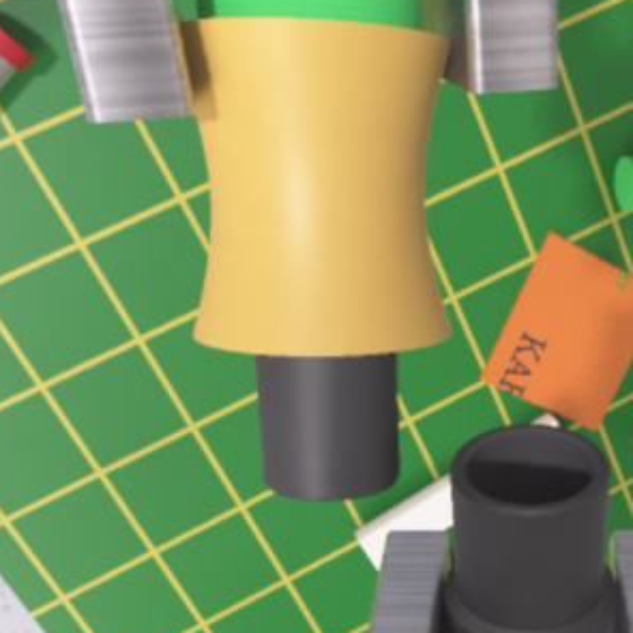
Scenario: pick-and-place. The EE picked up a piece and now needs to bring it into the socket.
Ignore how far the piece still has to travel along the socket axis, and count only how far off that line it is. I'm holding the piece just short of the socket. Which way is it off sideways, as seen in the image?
Left.
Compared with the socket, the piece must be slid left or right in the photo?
Right
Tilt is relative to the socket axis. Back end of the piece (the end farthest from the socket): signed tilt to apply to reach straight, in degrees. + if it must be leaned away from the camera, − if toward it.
-16°
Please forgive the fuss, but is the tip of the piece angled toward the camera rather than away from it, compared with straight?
Yes
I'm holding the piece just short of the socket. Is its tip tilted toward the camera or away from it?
Toward the camera.
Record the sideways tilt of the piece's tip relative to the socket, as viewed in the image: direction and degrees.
Left, 3°
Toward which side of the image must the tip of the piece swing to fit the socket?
Right
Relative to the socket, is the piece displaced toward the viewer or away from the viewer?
Toward the viewer
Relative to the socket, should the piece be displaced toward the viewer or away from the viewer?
Away from the viewer
